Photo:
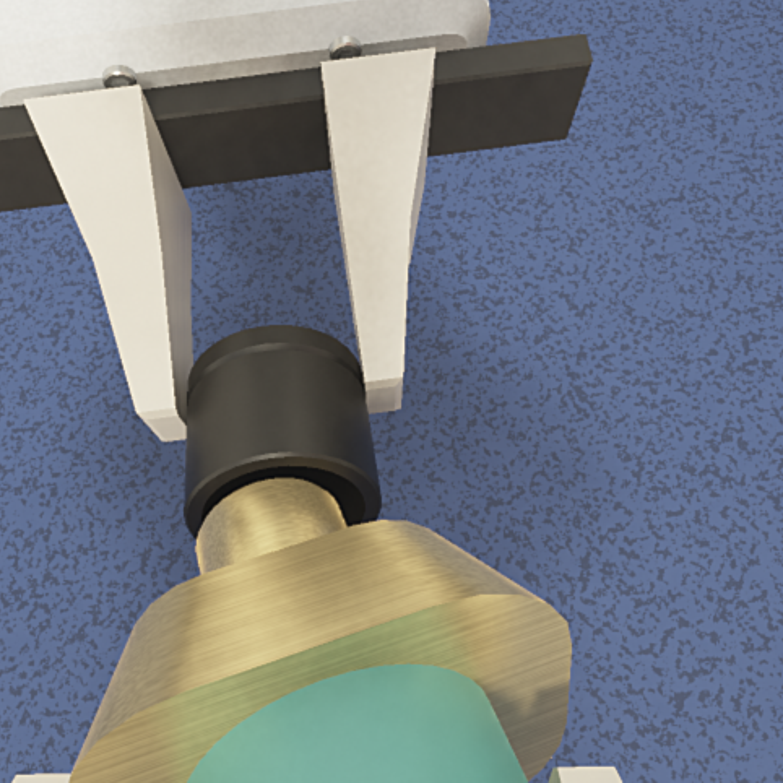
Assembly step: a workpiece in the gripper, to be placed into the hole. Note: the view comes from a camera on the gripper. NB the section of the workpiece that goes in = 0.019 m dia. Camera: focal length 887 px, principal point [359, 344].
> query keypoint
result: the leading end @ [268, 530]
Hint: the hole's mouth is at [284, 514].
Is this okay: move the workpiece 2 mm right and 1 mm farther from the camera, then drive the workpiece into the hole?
No. Swing the workpiece's rear end 10.9° left and 10.4° farther from the camera, pivoting on its leading end. Then make that move, and guide it straight in.
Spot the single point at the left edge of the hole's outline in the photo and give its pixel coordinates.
[201, 521]
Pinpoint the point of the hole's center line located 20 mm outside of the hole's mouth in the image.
[293, 660]
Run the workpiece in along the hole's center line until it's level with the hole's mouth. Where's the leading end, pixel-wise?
[267, 510]
